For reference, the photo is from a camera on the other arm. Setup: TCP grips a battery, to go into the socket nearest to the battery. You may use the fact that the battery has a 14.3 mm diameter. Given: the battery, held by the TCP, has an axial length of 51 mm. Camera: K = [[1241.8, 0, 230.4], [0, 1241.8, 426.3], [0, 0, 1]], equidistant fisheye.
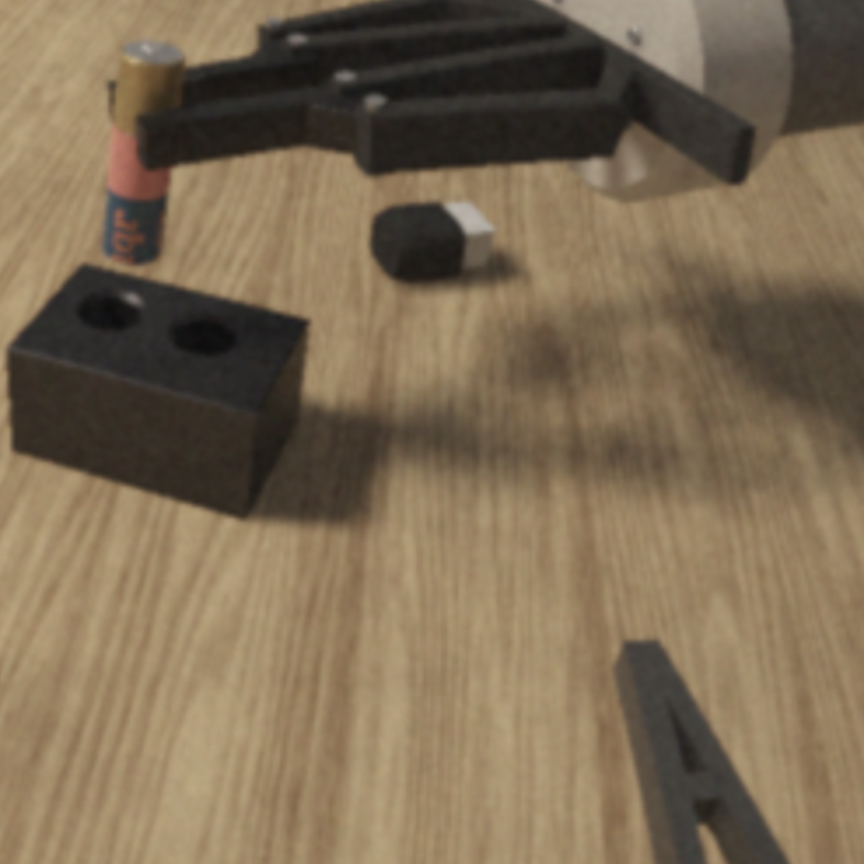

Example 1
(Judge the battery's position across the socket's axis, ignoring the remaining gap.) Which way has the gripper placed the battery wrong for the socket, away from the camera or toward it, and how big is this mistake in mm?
Toward the camera, 6 mm.
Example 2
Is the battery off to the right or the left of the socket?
It's off to the right.
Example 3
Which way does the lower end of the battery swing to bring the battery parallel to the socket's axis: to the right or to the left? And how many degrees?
4° right
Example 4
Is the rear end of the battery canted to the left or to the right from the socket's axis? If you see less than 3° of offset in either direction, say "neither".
right
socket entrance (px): (111, 310)
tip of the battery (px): (132, 251)
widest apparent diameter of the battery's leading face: 61 px
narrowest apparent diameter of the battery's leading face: 30 px
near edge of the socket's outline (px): (111, 327)
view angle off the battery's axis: 60°
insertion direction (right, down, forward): [-0.06, 0.77, 0.63]
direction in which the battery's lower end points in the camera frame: [-0.13, 0.78, 0.61]
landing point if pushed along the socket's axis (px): (130, 323)
